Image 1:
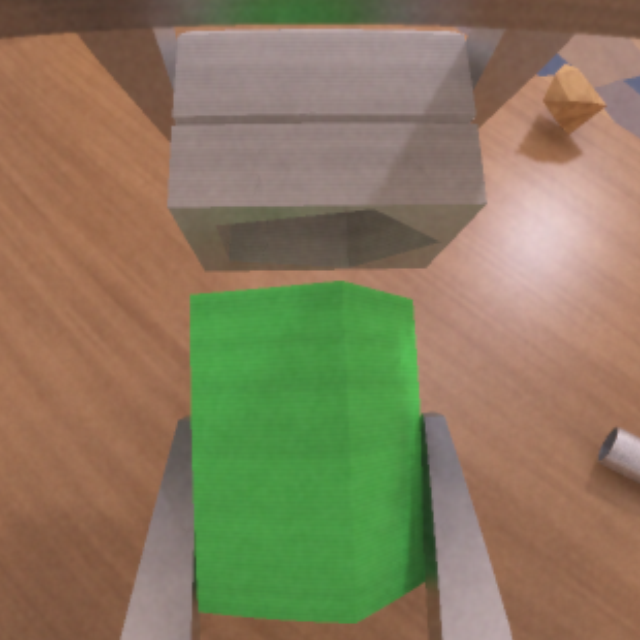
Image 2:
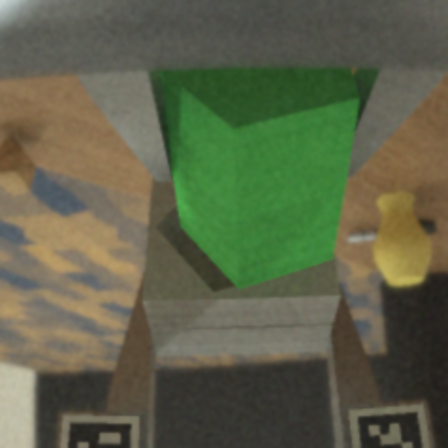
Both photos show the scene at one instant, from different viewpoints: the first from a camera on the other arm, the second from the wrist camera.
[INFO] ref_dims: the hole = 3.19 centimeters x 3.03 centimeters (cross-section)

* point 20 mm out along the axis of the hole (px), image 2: [238, 152]
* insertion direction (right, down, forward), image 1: [-0.01, -0.95, 0.30]
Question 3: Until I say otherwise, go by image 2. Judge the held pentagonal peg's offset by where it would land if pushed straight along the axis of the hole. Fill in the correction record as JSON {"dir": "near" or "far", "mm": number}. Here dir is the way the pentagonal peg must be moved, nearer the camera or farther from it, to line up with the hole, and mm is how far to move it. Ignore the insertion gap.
{"dir": "far", "mm": 7.3}
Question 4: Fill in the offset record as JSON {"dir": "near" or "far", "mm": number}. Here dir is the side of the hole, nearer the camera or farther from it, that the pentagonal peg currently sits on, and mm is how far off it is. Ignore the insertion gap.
{"dir": "near", "mm": 7.3}
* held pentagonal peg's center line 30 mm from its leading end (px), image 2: [263, 91]
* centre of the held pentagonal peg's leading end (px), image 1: [295, 304]
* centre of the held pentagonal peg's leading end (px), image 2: [261, 223]
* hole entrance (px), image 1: [321, 244]
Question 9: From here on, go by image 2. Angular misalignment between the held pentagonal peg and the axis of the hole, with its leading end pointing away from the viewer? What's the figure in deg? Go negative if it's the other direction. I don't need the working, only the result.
+1
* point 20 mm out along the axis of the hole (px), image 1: [325, 390]
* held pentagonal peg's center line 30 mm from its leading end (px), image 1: [304, 548]
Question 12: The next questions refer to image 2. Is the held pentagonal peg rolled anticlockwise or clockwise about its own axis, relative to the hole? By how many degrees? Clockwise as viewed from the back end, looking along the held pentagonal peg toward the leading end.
0°
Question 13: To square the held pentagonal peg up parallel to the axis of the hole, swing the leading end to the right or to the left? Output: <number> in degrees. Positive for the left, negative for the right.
+1
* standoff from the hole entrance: 9.5 mm
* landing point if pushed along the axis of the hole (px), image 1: [294, 229]
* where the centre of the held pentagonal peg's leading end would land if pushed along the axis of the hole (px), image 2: [260, 254]
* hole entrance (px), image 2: [238, 224]
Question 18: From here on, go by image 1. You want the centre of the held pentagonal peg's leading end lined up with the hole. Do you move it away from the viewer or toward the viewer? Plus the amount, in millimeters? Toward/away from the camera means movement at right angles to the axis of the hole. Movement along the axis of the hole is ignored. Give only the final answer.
away, 7.7 mm
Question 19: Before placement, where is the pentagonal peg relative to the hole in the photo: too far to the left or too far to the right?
It's too far to the left.
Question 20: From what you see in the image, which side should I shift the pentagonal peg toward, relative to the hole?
The right
